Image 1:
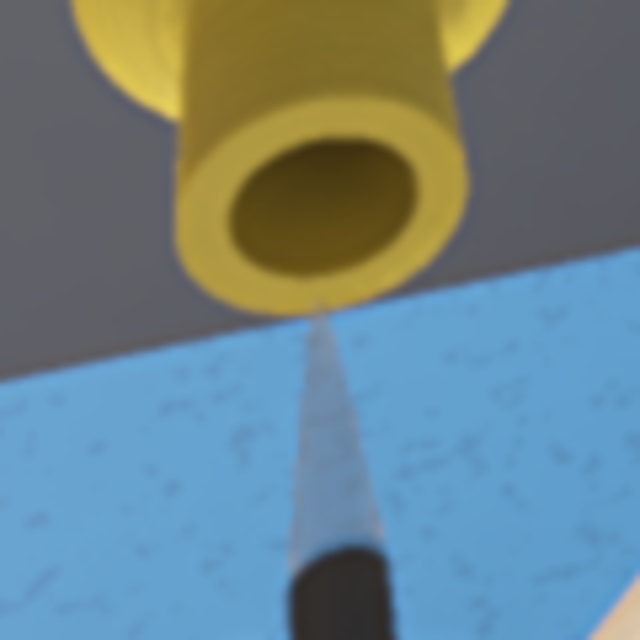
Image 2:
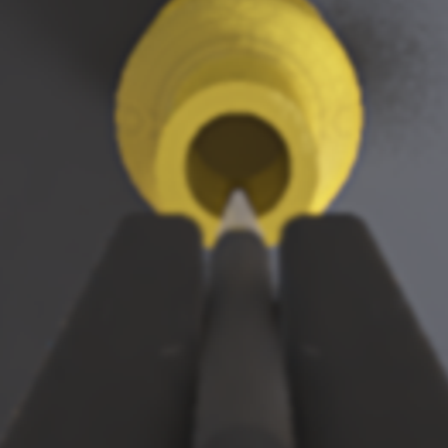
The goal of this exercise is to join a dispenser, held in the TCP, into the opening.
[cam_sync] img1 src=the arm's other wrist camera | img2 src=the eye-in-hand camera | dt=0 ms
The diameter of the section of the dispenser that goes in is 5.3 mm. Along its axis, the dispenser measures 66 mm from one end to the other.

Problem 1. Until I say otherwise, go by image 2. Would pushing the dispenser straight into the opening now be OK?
Yes. It's lined up and straight, so slide it straight in.
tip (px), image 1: (318,307)
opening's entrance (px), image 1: (325,207)
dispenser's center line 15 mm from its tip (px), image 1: (330,470)
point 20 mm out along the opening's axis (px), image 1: (339,402)
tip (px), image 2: (238,196)
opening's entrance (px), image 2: (238,166)
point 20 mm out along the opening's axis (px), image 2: (237,210)
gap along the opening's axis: 10.3 mm
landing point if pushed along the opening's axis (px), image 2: (238,174)
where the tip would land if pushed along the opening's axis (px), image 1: (312,212)
